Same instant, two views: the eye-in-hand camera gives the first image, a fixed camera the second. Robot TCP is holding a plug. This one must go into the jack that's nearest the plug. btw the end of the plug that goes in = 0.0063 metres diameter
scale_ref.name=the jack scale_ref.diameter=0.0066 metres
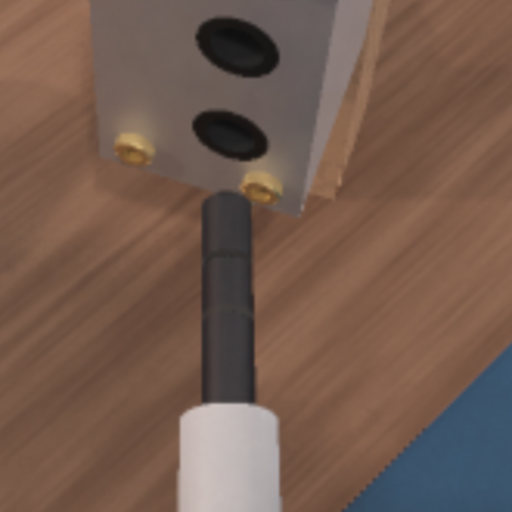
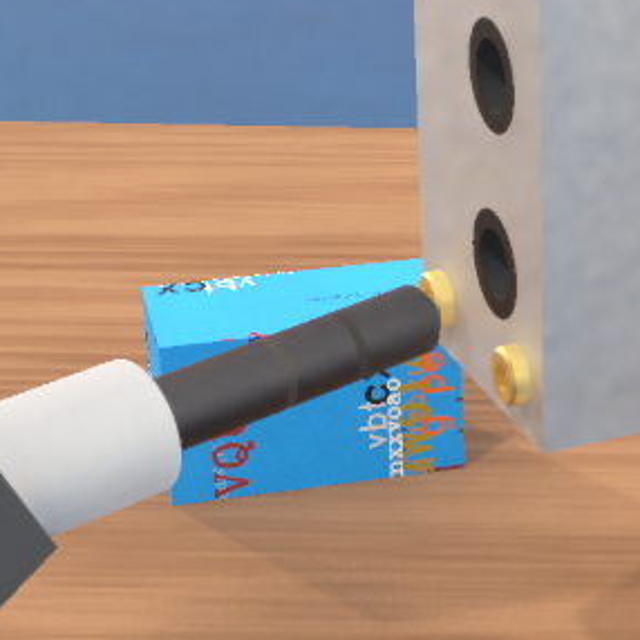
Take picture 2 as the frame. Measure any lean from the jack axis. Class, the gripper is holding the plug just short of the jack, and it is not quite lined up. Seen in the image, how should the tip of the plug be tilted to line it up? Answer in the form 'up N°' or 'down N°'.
down 9°

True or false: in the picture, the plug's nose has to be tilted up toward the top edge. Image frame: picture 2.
False

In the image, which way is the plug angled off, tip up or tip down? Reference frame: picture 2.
Tip up

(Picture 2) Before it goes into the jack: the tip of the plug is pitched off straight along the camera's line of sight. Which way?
Away from the lens

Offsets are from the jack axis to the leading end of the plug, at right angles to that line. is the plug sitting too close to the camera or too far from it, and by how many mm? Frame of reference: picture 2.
too close to the camera, 0.8 mm

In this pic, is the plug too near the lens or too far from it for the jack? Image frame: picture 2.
Too near

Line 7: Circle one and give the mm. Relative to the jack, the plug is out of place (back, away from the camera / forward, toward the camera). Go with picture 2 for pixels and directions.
Forward, toward the camera, 0.8 mm

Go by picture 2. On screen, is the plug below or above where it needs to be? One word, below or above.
below

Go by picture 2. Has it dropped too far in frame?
Yes
